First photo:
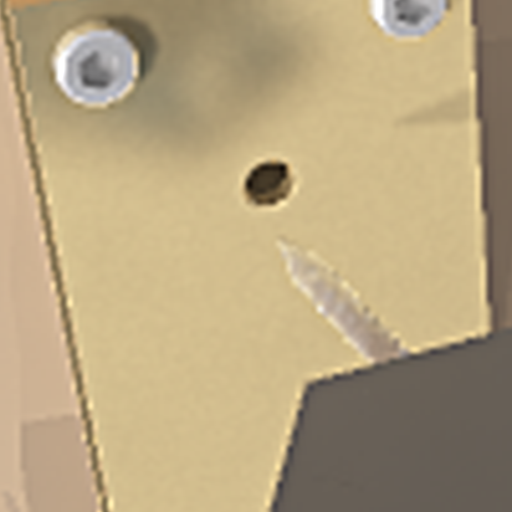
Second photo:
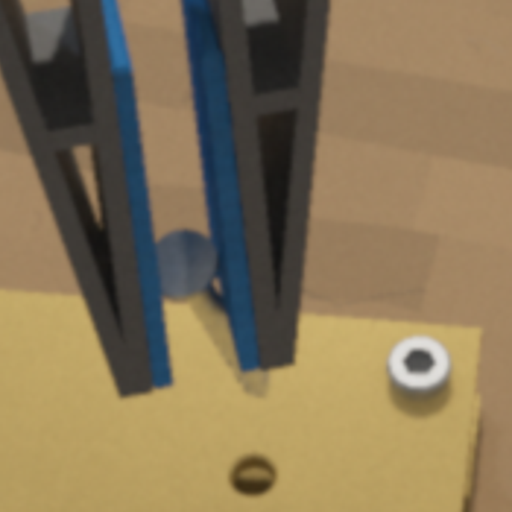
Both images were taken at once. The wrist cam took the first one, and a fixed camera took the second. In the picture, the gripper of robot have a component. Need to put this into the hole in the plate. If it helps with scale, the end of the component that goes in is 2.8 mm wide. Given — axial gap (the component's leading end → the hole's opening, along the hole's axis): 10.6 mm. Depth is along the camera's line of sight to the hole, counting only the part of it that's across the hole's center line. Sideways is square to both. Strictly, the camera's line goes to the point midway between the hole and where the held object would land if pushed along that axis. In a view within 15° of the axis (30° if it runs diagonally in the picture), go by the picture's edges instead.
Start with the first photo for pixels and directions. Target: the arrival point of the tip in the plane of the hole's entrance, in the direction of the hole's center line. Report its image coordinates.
(245, 177)

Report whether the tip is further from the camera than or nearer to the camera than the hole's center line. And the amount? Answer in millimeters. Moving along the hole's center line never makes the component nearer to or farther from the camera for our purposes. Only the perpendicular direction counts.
nearer, 1.9 mm

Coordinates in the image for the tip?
(279, 240)

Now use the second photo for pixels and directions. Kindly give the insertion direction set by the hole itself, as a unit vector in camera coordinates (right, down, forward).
[-0.02, 0.71, 0.71]

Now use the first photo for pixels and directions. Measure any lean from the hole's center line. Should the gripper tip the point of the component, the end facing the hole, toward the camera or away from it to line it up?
Away from it

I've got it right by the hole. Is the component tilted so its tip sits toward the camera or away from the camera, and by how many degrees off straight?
Tip toward the camera, 12°

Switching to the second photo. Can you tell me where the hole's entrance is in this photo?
(253, 474)

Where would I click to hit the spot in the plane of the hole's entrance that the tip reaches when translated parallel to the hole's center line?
(269, 456)

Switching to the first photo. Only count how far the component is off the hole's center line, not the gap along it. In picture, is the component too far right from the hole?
No

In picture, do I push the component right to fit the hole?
Yes

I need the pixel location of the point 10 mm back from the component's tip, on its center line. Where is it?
(347, 312)

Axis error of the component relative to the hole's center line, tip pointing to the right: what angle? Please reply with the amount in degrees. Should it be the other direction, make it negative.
-10

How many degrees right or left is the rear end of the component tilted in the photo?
10° right.

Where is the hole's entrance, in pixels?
(270, 185)

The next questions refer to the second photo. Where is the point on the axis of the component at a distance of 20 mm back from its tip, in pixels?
(218, 322)

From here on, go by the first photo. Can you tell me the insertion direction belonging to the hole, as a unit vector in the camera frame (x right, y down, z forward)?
[-0.34, -0.49, 0.80]

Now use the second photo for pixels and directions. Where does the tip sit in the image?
(265, 396)

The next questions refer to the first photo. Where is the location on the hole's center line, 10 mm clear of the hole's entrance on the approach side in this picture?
(304, 244)

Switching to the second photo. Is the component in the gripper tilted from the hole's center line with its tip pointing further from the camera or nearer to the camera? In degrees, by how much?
further, 12 degrees
